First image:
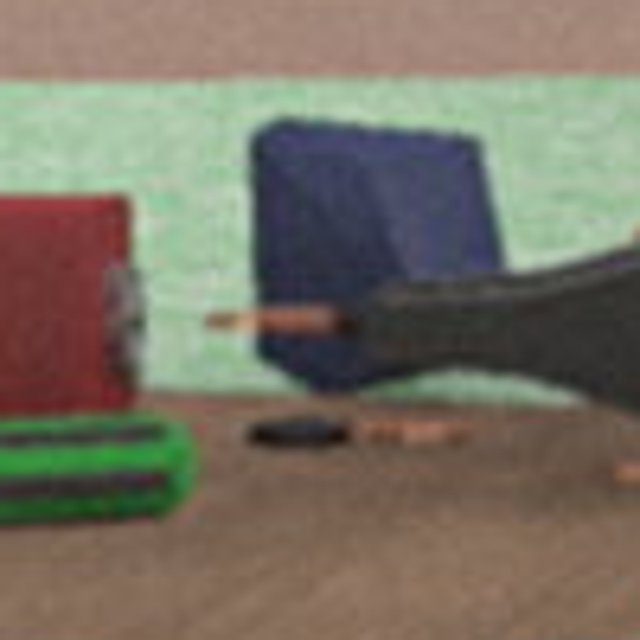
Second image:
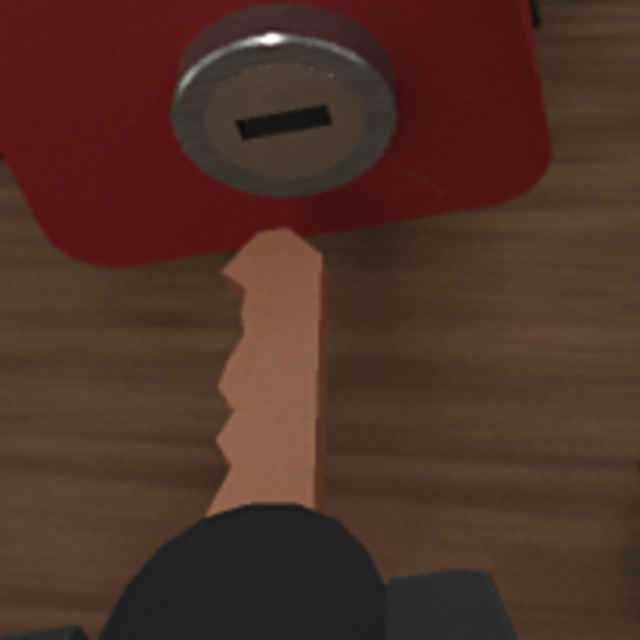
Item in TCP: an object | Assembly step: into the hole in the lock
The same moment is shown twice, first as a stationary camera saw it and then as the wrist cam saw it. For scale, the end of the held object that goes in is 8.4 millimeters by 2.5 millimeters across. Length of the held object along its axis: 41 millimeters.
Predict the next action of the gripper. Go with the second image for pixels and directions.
It's lined up and straight, so slide it straight in.
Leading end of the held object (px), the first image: [207, 321]
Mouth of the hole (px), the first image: [136, 321]
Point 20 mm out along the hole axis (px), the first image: [250, 322]
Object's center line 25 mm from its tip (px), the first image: [350, 321]
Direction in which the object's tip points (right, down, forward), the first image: [-0.98, -0.05, 0.19]
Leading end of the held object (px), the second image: [276, 240]
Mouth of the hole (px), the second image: [284, 122]
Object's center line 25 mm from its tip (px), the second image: [253, 574]
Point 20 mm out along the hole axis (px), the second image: [270, 326]
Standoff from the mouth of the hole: 0.012 m
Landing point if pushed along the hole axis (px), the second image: [284, 121]
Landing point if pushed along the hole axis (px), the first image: [136, 320]
